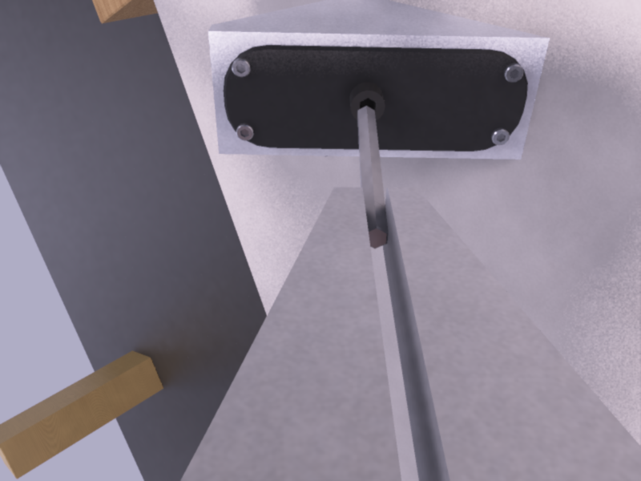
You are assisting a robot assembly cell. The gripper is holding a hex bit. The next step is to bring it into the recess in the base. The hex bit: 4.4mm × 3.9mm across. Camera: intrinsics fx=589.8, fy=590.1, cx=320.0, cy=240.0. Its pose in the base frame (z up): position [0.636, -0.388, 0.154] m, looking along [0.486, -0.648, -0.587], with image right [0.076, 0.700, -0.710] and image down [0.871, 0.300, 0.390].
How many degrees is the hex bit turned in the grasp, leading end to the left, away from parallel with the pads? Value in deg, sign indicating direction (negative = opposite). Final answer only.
-1.9
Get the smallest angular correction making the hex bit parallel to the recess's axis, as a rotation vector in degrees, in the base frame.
[-2, 1, -1]
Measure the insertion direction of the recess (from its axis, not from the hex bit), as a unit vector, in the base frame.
[-0.10, -0.70, -0.70]
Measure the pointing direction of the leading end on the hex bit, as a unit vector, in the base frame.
[-0.08, -0.68, -0.73]
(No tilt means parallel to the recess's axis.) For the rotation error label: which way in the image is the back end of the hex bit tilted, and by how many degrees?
Left, 1.7°
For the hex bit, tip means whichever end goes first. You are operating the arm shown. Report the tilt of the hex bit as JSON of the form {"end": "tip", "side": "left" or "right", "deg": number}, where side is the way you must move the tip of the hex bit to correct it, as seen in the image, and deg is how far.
{"end": "tip", "side": "left", "deg": 1.7}
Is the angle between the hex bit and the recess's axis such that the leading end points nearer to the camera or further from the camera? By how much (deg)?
Further, 1.1°
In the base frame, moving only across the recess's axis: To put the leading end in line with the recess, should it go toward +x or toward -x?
+x
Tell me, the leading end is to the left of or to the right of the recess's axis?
Left
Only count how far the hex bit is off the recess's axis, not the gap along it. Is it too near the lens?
Yes
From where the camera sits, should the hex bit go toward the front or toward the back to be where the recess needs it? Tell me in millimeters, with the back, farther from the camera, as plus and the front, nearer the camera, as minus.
+6 mm
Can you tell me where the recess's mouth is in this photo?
(367, 107)
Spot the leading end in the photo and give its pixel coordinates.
(366, 114)
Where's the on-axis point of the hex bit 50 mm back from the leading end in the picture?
(375, 232)
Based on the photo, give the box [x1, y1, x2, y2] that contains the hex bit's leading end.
[357, 105, 374, 122]
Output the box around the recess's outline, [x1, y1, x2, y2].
[359, 98, 375, 115]
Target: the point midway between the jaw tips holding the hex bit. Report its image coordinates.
(372, 215)
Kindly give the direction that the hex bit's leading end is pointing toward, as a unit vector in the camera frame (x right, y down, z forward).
[0.03, -0.56, 0.83]
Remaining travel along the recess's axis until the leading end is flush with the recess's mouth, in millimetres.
20 mm
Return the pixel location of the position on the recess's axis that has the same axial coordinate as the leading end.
(373, 139)
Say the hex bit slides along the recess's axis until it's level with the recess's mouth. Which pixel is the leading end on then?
(361, 84)
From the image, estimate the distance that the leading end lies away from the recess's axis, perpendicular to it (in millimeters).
7 mm
